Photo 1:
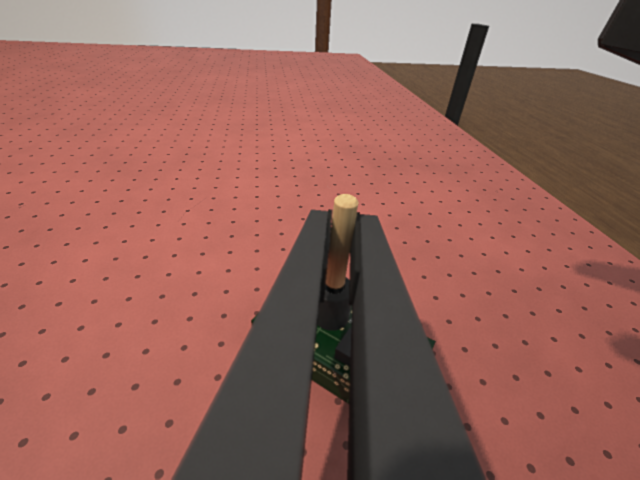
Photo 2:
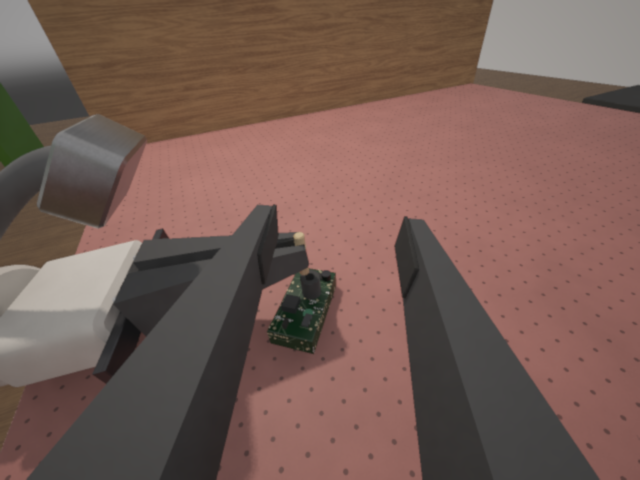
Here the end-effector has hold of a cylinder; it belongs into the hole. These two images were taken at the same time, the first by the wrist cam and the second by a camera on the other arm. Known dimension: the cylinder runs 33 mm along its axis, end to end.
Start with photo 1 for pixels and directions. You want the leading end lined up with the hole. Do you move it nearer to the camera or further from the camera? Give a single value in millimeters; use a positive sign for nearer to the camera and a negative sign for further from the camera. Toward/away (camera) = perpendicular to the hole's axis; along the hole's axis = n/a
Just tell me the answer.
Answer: -3.2
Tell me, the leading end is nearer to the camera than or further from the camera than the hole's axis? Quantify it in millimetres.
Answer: nearer, 3.2 mm
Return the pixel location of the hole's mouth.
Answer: [334, 286]
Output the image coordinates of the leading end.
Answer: [334, 282]
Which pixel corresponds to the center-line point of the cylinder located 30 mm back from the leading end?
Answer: [345, 208]
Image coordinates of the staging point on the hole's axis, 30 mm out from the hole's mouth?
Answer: [342, 216]
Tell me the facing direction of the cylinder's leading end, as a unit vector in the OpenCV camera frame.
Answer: [-0.07, 0.77, 0.63]
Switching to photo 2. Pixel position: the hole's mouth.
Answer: [309, 276]
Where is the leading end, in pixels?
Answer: [304, 272]
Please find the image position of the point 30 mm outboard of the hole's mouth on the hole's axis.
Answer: [305, 243]
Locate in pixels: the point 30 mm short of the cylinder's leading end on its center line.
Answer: [299, 238]
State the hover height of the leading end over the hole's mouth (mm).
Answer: 5.2 mm
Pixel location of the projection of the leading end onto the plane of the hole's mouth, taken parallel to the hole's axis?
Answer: [305, 277]
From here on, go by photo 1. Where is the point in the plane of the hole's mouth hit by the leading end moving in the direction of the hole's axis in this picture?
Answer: [333, 293]
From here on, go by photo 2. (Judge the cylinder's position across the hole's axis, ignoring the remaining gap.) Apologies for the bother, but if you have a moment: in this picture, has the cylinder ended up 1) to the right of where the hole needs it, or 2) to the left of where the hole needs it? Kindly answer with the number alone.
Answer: 2
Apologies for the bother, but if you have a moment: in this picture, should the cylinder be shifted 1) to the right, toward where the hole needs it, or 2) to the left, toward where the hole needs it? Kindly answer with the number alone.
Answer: 1
